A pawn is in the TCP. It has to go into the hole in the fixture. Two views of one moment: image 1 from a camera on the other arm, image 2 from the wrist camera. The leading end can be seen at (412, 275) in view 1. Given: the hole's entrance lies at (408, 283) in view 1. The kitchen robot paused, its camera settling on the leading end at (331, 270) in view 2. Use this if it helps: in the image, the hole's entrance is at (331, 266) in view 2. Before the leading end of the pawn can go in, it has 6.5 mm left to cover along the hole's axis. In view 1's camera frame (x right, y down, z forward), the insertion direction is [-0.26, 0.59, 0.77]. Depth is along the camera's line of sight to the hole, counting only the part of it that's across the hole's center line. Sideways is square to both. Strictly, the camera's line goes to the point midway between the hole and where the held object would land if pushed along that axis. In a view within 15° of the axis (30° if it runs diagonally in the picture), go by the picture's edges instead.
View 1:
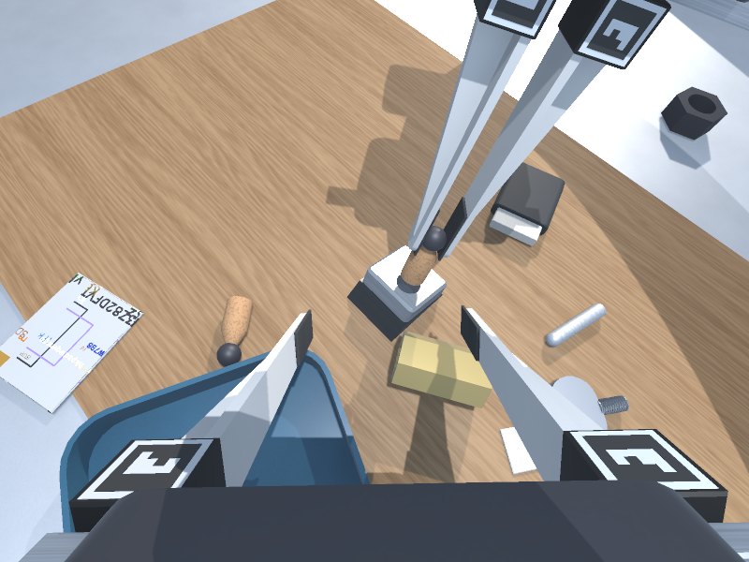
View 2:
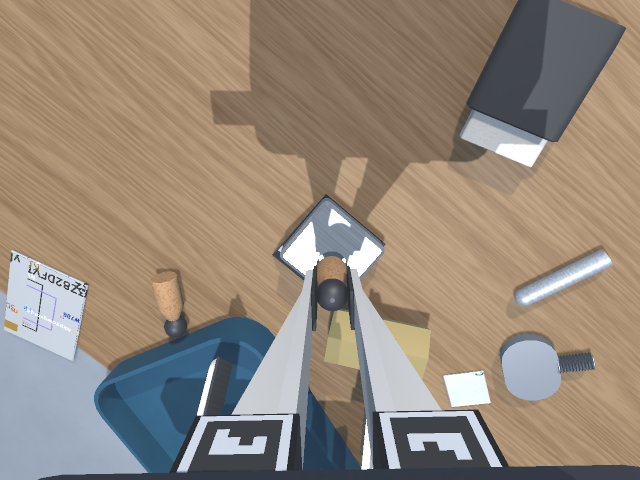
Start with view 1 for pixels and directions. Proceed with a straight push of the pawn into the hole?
Yes. It's lined up and straight, so guide it straight in.
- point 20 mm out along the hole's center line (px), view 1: (421, 259)
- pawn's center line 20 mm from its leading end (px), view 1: (426, 250)
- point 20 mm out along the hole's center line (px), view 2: (332, 280)
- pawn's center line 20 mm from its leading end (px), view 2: (332, 286)
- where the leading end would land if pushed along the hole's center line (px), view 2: (331, 266)
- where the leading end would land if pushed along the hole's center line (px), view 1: (408, 283)
